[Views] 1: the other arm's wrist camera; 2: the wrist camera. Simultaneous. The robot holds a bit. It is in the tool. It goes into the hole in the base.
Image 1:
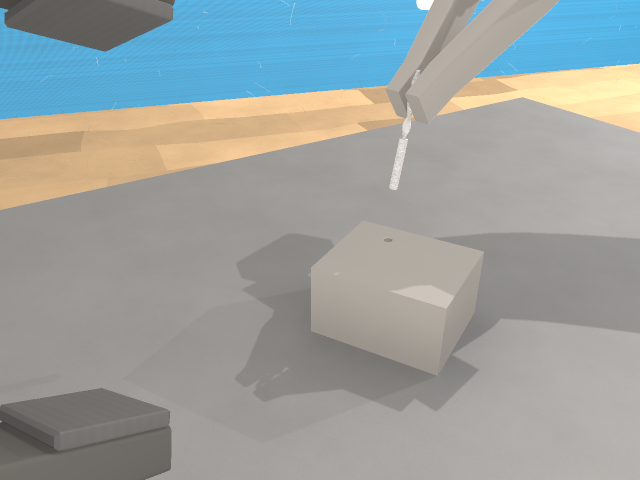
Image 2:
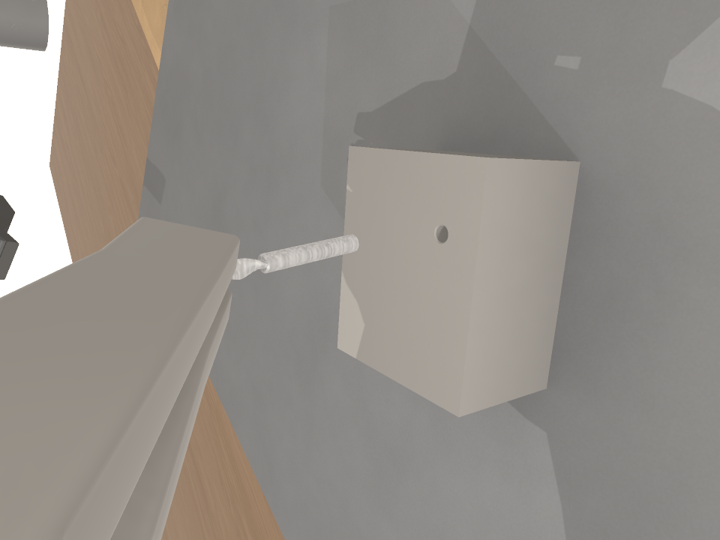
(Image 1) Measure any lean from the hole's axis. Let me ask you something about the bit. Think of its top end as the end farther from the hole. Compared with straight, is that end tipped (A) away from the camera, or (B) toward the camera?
A
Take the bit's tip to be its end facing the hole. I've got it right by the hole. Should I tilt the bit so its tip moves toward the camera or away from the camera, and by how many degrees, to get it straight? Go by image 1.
Tip away from the camera, 6°
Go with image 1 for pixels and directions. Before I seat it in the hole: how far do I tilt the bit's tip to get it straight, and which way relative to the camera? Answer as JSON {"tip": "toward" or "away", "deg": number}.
{"tip": "away", "deg": 6}
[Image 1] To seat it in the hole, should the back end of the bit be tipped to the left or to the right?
left
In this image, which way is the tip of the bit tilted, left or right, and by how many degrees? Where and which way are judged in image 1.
Left, 8 degrees
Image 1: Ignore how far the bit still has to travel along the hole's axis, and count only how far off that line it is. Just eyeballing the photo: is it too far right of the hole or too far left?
It's too far right.
